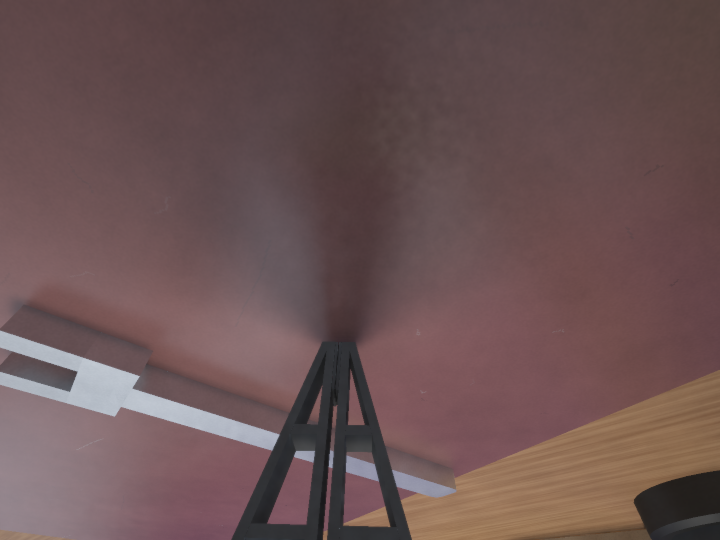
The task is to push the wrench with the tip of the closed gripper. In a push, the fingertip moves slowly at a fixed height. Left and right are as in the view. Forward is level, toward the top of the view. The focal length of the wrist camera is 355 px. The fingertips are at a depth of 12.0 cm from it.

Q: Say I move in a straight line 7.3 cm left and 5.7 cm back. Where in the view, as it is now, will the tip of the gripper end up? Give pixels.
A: (181, 422)

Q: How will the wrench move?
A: It slides, and turns counterclockwise by about 20° (seen from above).

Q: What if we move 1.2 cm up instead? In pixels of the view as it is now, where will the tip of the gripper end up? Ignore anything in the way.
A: (337, 382)

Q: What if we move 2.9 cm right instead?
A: (426, 353)
